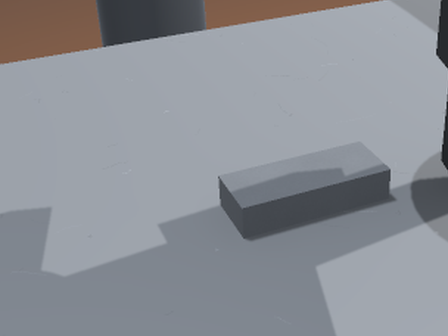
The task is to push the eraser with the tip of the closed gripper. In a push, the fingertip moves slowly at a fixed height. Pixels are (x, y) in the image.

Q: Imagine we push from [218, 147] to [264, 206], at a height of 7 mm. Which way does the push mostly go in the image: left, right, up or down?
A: down

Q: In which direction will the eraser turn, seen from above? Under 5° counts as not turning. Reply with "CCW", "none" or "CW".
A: CCW
